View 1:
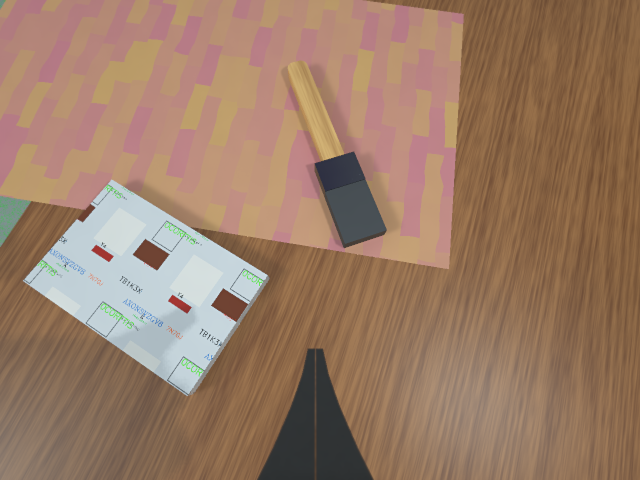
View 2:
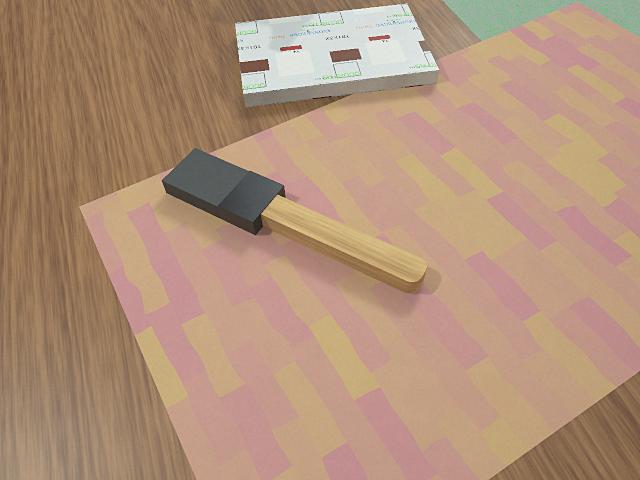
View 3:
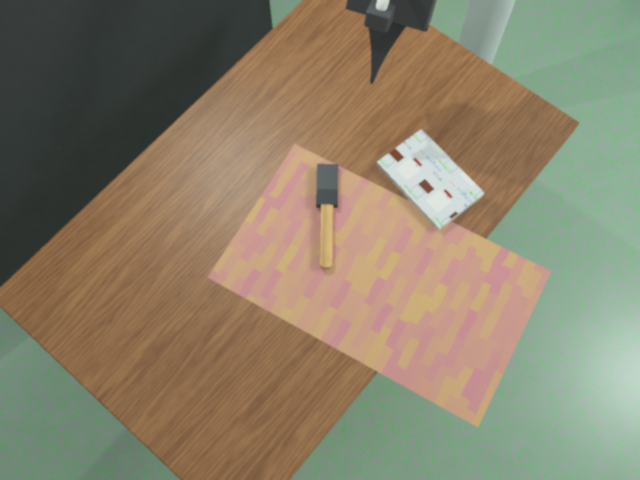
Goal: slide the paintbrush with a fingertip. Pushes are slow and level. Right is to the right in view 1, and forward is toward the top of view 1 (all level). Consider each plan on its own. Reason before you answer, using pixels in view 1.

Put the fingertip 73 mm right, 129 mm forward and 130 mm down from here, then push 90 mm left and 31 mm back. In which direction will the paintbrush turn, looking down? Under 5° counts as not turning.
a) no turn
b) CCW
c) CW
Center of mass: (332, 157)
Path: (406, 186) to (293, 222)
Looking along the push, its line passes 44 mm left of the center of mass.
Pushing on the left turns it clockwise.
Answer: c

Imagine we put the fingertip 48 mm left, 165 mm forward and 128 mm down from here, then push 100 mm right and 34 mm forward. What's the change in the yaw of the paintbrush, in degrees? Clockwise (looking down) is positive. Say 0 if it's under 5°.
Center of mass: (332, 157)
Path: (257, 145) to (375, 110)
Looking along the push, its line passes 30 mm left of the center of mass.
Pushing on the left turns it clockwise.
Answer: 41

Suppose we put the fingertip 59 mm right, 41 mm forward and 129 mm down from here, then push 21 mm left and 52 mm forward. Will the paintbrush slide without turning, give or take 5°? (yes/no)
Center of mass: (332, 157)
Path: (396, 296) to (364, 228)
The line of the push goes through the center of mass.
That leaves almost no lever to turn it.
Answer: yes

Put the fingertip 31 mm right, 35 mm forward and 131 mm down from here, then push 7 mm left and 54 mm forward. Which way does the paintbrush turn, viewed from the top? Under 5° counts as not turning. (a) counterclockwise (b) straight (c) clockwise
Center of mass: (332, 157)
Path: (358, 303) to (347, 233)
Looking along the push, its line passes 2 mm right of the center of mass.
That leaves almost no lever to turn it.
Answer: b
